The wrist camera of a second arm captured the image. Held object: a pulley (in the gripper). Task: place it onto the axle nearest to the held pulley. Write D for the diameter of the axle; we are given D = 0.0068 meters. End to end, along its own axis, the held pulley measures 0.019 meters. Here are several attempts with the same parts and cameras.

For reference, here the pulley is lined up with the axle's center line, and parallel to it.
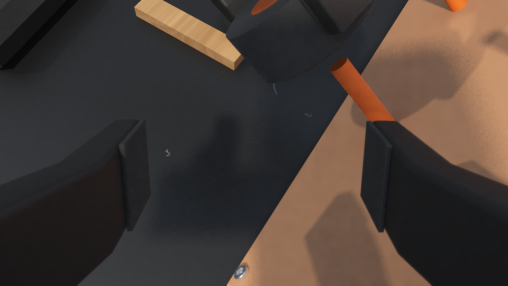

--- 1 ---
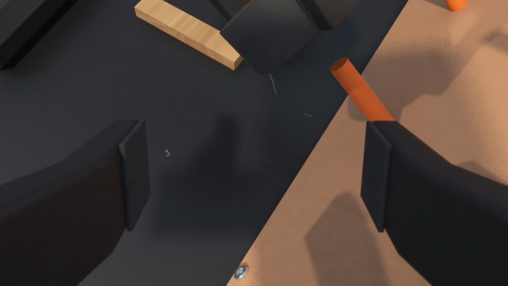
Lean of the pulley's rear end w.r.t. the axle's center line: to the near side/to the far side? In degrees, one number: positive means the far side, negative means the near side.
7
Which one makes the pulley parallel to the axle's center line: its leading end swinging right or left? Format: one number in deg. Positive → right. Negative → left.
-4
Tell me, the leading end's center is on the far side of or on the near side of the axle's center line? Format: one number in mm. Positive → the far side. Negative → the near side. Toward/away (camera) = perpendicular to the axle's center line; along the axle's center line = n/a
3.9
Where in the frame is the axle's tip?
(338, 64)
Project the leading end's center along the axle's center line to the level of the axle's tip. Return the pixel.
(334, 61)

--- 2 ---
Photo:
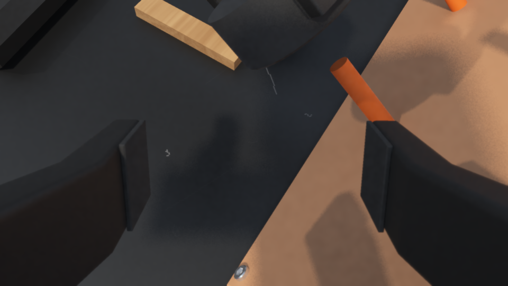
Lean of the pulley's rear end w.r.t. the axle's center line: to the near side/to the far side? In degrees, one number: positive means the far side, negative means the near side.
0
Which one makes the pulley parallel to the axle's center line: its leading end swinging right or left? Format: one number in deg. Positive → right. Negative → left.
0
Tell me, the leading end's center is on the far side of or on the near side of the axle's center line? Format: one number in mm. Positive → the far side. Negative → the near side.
-0.7
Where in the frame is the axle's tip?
(338, 64)
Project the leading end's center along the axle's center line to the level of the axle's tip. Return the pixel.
(336, 67)

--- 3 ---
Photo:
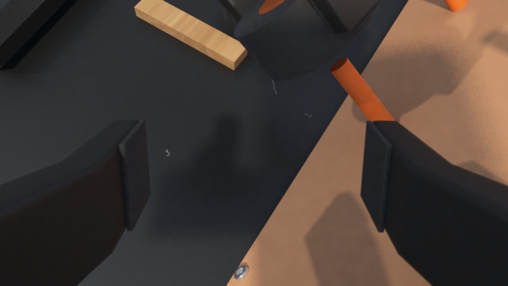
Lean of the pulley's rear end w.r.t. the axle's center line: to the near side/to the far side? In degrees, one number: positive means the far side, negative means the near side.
0
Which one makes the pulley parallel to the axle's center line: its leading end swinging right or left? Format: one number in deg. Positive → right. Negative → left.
0
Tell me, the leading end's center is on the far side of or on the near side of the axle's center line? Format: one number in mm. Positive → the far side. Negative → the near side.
3.1
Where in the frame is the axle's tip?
(338, 64)
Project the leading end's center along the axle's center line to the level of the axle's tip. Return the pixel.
(340, 58)

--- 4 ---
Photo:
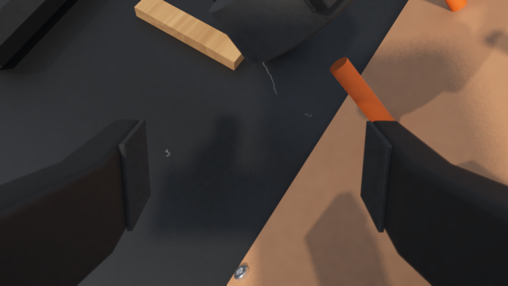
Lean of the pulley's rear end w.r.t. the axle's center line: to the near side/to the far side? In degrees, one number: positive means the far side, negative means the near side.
1
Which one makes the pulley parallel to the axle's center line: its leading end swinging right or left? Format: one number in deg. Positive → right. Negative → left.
3
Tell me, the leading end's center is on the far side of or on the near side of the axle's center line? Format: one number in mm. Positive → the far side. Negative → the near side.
-3.6
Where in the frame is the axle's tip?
(338, 64)
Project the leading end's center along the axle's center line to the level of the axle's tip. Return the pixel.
(342, 66)

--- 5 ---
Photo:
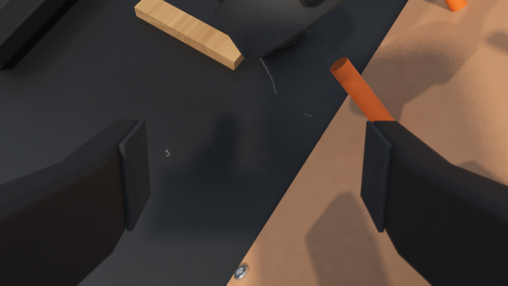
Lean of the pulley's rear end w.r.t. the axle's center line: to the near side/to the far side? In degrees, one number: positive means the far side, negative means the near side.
9
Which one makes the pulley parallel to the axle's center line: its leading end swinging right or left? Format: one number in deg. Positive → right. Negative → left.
5
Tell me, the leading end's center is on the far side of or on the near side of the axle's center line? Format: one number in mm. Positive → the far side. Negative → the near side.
2.8
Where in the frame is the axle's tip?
(338, 64)
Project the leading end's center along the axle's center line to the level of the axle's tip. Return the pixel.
(334, 63)

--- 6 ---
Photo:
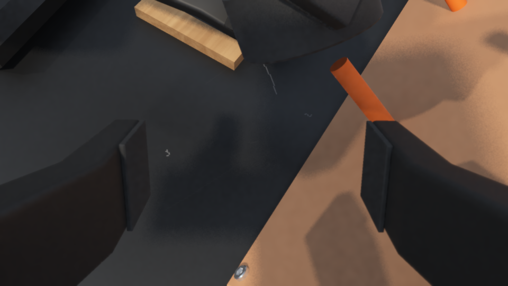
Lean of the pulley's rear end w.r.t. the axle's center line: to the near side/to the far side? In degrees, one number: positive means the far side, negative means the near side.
3
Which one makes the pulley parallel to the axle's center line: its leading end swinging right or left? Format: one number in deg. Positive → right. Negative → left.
20
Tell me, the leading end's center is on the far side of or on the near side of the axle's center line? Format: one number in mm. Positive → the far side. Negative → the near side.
-5.7
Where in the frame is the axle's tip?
(338, 64)
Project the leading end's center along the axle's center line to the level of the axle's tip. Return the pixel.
(339, 71)

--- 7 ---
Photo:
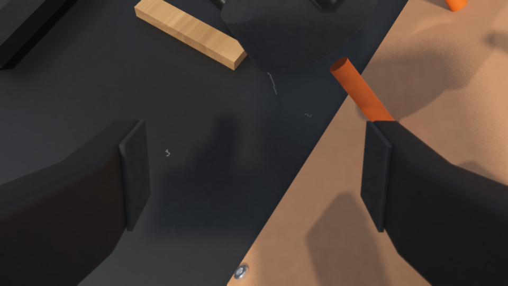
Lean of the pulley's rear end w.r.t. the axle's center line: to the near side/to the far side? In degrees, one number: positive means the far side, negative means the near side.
-8
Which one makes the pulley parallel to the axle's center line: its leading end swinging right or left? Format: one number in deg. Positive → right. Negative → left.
6
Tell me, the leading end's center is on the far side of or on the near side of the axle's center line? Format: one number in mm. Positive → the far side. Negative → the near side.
-0.8
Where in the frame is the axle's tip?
(338, 64)
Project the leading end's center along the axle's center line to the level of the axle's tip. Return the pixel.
(341, 63)
